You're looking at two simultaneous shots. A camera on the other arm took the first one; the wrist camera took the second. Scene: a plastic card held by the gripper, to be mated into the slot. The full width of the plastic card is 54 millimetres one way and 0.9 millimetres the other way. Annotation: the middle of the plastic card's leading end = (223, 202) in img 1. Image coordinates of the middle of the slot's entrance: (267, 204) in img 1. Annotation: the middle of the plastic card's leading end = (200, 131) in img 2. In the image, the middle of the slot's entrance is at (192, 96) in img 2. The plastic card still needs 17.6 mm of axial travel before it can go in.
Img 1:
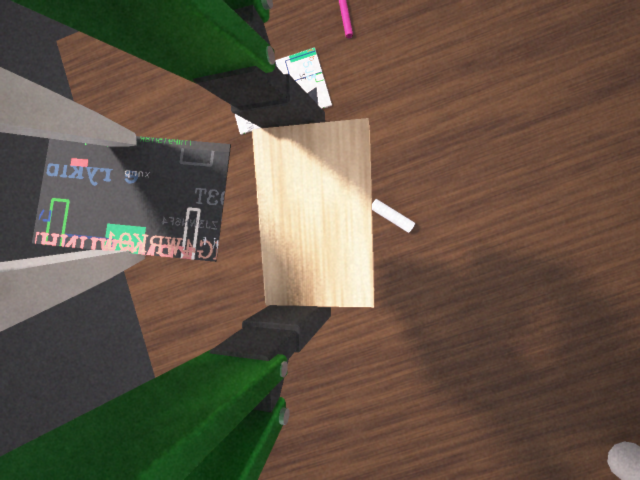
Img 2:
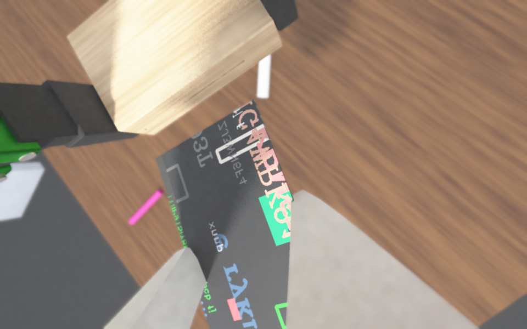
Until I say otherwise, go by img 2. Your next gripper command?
Tilt the plastic card's rear end 10° right and 4° away from the camera, pivoting on its tip. Turn it 13° clockwise, as seen from its rear end. Shift the plastic card 4 mm right and 8 mm away from the camera. Then guide it straight in.

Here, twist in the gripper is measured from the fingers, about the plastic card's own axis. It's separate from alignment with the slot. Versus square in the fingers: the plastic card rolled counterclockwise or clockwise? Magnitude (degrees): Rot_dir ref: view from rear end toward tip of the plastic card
13° counterclockwise
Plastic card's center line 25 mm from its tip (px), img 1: (170, 197)
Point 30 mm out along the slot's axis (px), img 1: (209, 206)
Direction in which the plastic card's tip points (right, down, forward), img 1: [0.99, 0.10, -0.04]
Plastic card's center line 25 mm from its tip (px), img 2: (220, 189)
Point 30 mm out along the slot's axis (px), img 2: (226, 155)
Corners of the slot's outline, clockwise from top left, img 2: (144, 129), (242, 60), (243, 61), (147, 129)
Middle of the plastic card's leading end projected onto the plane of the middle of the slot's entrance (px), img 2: (179, 95)
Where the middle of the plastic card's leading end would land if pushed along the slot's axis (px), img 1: (260, 200)
